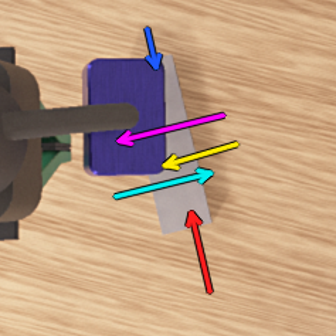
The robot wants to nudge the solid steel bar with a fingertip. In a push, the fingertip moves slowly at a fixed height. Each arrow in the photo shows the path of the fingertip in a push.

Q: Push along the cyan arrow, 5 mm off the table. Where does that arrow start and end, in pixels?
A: From (115, 196) to (210, 173)

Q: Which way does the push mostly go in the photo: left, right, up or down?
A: right

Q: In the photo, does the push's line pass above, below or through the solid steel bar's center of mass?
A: Below it

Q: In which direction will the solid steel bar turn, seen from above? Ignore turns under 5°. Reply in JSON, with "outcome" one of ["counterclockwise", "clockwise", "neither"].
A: {"outcome": "counterclockwise"}
